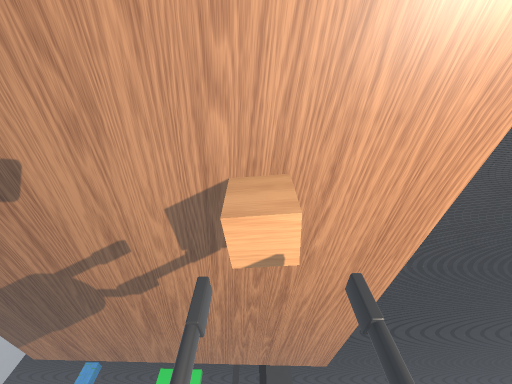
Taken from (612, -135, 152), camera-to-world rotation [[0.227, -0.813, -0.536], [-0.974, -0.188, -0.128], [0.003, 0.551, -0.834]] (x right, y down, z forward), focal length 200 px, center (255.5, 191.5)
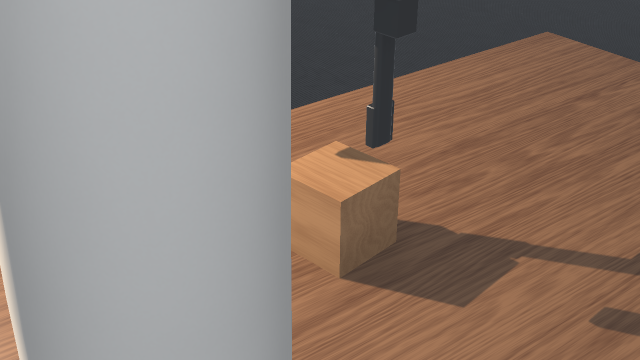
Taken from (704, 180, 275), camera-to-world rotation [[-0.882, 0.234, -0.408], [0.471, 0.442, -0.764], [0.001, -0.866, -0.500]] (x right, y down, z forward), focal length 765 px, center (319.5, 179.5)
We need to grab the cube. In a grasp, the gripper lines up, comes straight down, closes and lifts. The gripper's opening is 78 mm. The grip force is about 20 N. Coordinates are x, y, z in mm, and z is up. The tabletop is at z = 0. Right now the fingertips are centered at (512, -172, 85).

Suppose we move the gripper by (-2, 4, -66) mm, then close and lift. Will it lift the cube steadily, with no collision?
Yes.

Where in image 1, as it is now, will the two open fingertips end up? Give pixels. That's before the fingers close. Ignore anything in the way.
(220, 212) and (312, 210)

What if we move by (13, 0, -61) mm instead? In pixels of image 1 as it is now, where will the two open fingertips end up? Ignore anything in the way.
(226, 203) and (325, 200)

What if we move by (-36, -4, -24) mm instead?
(217, 281) and (318, 279)

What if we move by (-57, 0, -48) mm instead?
(213, 270) and (297, 268)

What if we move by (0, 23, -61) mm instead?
(196, 210) and (292, 207)
